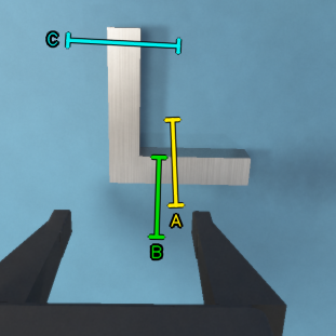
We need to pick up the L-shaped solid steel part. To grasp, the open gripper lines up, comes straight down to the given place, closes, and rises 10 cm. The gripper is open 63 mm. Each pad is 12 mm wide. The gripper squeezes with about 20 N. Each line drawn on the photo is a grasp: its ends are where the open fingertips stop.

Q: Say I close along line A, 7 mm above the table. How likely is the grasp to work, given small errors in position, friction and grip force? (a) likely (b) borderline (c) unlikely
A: a
